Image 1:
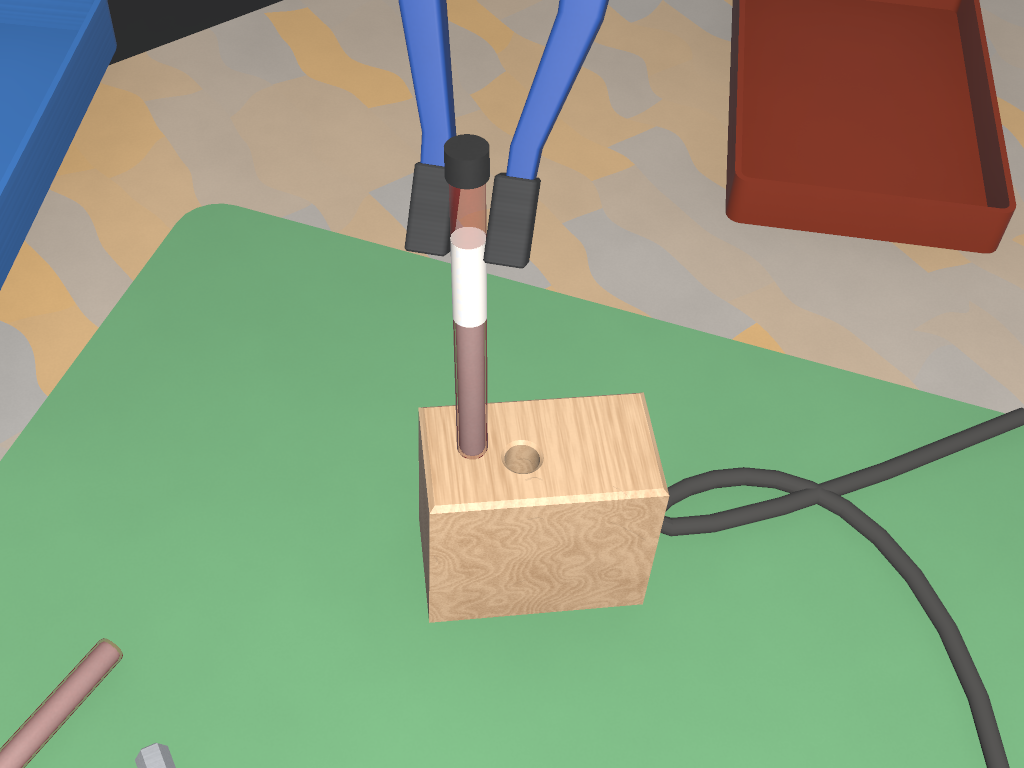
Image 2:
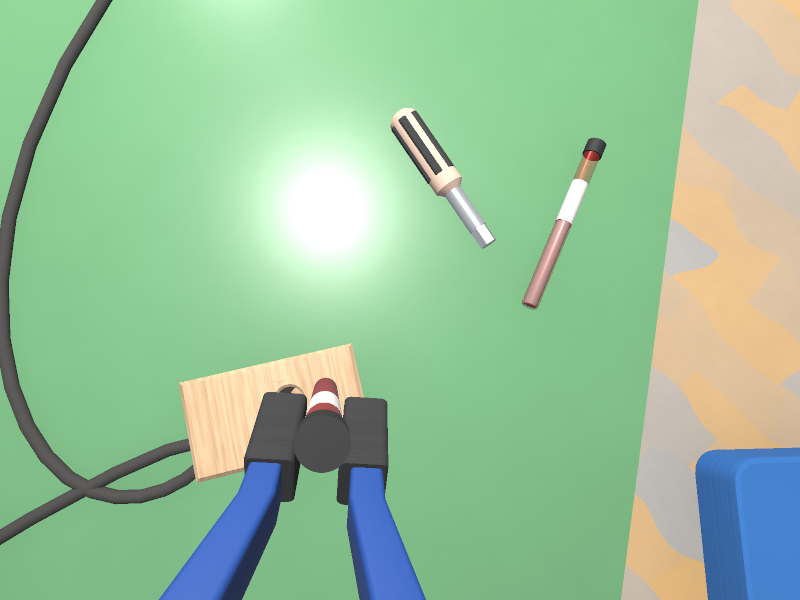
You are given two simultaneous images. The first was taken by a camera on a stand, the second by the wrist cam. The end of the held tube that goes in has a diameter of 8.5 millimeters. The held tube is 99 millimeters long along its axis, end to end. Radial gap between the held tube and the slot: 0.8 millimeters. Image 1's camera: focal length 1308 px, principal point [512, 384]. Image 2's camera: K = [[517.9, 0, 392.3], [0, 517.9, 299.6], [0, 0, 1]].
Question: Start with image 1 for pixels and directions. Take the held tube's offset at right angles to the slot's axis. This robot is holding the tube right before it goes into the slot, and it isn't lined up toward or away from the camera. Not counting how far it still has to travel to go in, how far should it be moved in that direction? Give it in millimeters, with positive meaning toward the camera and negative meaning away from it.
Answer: -3.4 mm
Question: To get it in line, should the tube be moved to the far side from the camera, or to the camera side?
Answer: To the far side from the camera, 3.4 mm.
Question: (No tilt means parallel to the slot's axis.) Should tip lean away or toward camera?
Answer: away
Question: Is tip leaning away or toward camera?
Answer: toward
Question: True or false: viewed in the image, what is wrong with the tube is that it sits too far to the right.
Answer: False
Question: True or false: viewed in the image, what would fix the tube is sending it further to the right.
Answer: True
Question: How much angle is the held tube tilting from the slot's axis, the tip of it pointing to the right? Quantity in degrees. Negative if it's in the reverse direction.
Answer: +3
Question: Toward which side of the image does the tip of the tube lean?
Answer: Right
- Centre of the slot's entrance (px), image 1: [522, 456]
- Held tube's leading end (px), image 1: [472, 449]
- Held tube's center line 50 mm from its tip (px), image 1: [469, 312]
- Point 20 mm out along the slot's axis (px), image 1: [526, 412]
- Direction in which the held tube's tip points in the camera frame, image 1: [-0.01, 0.71, 0.70]
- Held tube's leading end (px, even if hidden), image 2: [325, 389]
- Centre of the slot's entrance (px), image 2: [289, 400]
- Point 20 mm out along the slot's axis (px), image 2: [282, 402]
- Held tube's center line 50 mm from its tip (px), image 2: [324, 407]
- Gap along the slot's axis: 6.4 mm
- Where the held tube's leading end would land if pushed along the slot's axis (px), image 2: [326, 388]
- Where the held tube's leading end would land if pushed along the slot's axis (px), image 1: [471, 463]
